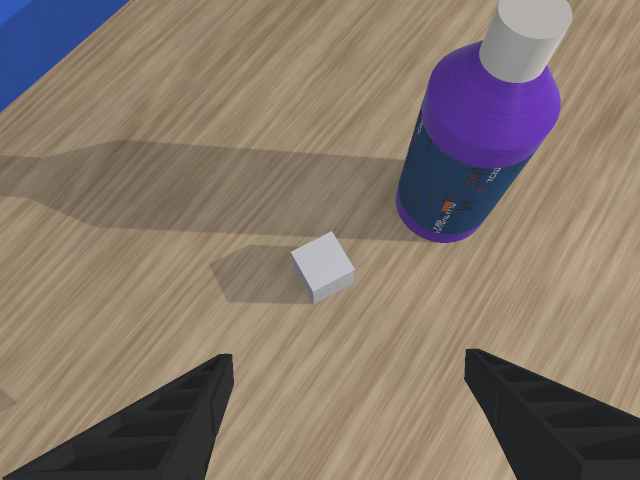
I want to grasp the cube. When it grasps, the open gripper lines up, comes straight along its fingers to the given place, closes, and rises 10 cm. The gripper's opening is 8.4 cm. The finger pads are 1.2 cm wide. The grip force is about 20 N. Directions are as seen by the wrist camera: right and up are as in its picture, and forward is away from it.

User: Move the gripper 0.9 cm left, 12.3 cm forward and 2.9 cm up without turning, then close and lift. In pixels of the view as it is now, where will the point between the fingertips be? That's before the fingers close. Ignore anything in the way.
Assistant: (322, 267)

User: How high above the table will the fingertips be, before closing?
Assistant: 1.4 cm

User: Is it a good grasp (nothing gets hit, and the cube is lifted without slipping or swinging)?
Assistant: Yes
